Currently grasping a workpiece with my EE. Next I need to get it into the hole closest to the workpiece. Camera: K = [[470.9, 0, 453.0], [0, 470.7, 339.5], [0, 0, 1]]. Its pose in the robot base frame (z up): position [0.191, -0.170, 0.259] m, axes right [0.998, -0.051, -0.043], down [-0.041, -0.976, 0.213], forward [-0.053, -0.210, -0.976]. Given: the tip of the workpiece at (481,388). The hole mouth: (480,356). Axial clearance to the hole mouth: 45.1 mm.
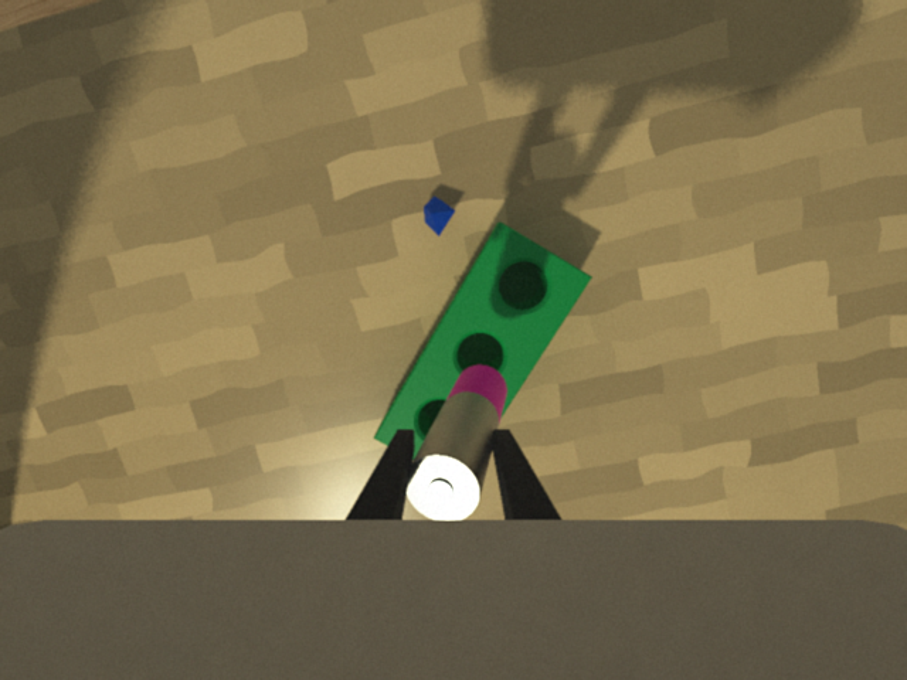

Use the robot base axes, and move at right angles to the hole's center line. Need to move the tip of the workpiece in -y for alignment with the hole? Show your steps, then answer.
Move right ≈ 0.0 mm, along [1.00, -0.05, 0.00]
Move down in the image ≈ -2.0 mm, along [-0.05, -1.00, 0.00]
y: 0.0 × -0.05 + -2.0 × -1.0 = 2.0 mm
Answer: no
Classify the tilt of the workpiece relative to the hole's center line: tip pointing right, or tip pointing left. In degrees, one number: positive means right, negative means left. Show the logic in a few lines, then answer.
Tip at (481,388)
50 mm back along its center line: (456,451)
If it were straight, that would be at (484,440)
The difference has a component of 27.4 px left
At about 3.26 px/mm, that's 27.4 / 3.26 = 8.4 mm
Its tail end leans asin(8.4 / 50) = 10° that way, so its tip points right
Answer: 10
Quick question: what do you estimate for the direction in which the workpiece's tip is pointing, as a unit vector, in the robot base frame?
[0.17, 0.08, -0.98]
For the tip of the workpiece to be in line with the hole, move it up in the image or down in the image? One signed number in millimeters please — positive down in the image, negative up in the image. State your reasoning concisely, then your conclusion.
Tip at (481,388), hole at (480,356)
Gap along the axis ≈ 45.1 mm
Pushed straight in, it lands at (480,360)
Its miss has a component of 3.8 px down in the image
Scale that way ≈ 1.93 px/mm
Offset = 3.8 / 1.93 = 2.0 mm
Answer: -2.0
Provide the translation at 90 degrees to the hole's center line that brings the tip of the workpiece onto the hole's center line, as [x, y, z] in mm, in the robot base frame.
[0.1, 2.0, 0.0]
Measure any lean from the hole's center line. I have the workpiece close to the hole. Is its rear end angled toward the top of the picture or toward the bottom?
Bottom
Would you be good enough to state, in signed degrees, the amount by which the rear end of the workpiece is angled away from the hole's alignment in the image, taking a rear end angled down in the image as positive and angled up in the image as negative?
+5°
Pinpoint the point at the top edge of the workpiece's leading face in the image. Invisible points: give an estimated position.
(481,364)
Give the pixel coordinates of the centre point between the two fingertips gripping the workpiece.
(453,439)
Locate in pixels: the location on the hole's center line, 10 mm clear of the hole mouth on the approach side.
(480,361)
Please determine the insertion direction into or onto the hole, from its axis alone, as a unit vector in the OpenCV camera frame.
[0.04, -0.21, 0.98]
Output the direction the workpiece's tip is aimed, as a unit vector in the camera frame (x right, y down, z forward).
[0.21, -0.29, 0.93]
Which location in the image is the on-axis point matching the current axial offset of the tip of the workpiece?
(481,384)
